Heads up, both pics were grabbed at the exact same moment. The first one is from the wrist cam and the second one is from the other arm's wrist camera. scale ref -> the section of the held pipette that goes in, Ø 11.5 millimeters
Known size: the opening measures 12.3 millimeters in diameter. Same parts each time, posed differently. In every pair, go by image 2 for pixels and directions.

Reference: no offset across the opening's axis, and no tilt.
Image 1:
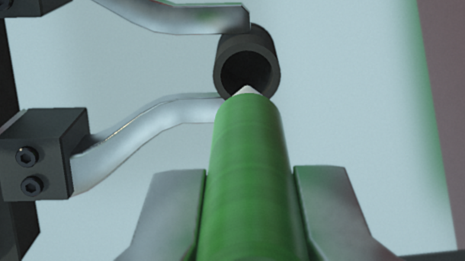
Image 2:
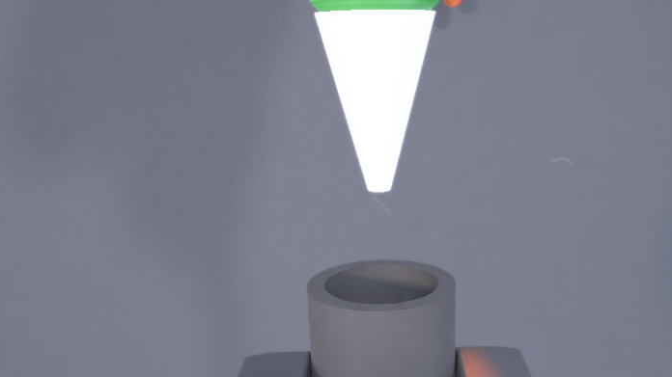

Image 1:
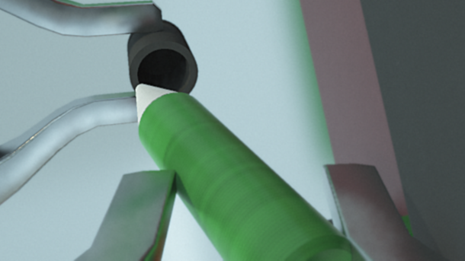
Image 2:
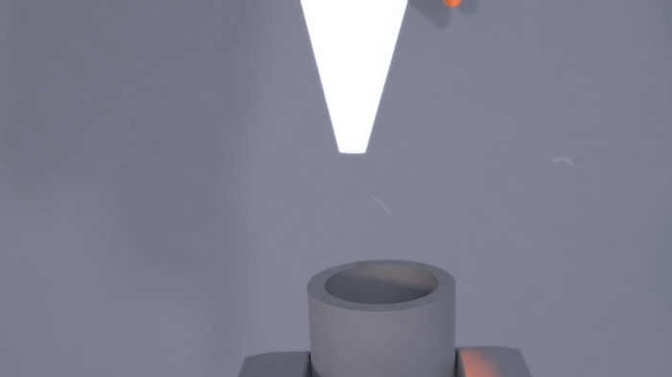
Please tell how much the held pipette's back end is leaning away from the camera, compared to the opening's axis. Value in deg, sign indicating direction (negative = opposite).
14

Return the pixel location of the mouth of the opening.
(381, 282)

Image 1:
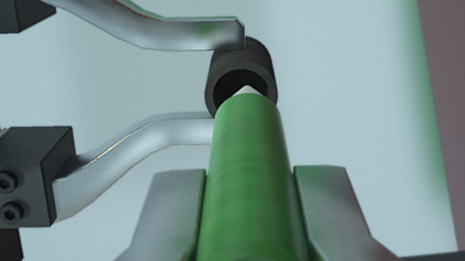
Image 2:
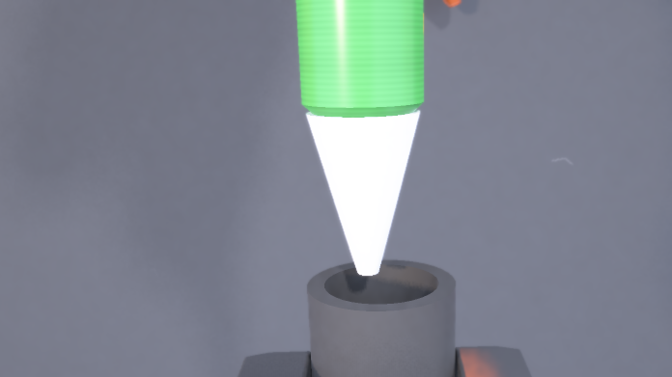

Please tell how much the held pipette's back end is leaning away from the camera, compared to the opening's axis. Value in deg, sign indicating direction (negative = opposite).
0

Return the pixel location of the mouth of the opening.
(381, 282)
